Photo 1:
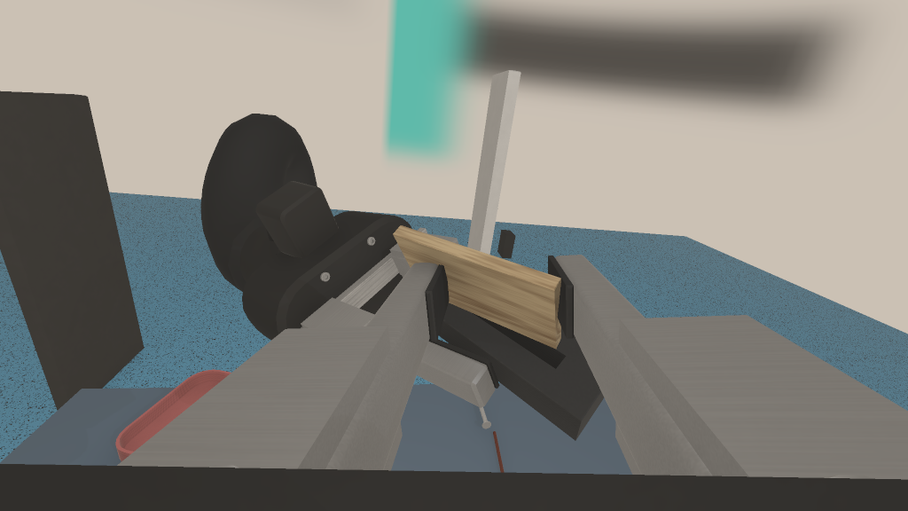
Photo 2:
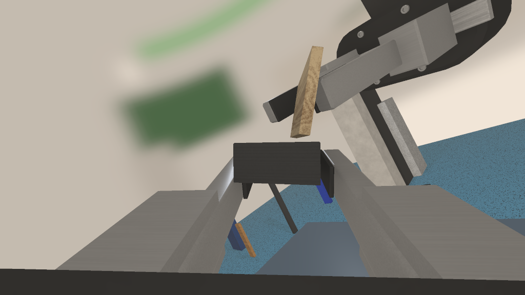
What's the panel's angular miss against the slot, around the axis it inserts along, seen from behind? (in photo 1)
10 degrees counterclockwise

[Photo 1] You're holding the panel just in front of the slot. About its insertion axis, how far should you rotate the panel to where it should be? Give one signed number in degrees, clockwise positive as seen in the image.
+10°

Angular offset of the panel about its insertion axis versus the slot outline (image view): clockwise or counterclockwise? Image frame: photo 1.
counterclockwise

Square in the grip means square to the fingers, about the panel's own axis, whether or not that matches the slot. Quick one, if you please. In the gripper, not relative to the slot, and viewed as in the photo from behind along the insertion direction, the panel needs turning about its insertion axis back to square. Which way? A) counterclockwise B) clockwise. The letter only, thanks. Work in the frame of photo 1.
A

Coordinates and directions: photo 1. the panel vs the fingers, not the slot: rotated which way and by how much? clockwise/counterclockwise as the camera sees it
clockwise, 30°

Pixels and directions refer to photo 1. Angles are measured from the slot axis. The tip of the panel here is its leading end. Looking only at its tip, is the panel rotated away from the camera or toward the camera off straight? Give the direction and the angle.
Away from the camera, 7°

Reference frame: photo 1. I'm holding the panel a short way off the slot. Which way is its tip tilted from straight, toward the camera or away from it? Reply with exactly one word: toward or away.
away

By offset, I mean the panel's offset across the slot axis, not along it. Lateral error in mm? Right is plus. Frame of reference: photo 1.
-2.7 mm

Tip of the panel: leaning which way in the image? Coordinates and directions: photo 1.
Right

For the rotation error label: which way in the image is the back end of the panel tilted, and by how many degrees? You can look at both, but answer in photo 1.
Left, 6°

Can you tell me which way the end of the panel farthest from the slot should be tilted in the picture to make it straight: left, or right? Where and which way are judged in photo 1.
Right
